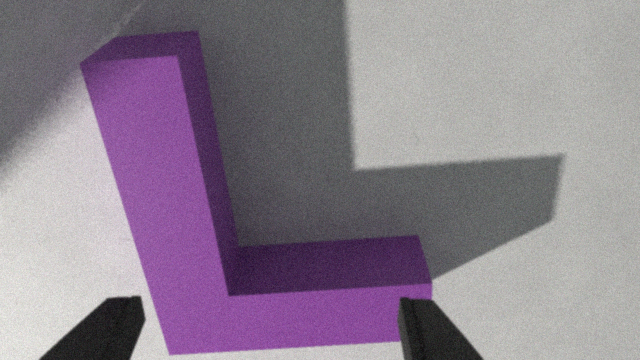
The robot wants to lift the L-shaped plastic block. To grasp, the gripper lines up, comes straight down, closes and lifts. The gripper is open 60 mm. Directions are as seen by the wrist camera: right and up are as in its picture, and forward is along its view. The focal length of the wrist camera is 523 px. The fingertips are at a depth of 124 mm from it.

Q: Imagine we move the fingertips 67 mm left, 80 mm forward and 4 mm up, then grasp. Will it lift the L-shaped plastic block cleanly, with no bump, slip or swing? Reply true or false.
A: false

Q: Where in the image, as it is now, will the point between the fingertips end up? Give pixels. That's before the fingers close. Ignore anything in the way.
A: (118, 247)

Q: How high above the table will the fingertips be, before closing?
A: 21 mm

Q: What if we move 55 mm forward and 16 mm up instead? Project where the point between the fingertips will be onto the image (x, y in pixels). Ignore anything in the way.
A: (286, 222)

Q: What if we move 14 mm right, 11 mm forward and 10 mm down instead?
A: (330, 336)

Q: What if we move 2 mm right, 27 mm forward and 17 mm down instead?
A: (287, 342)

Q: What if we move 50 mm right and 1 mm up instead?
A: (483, 303)
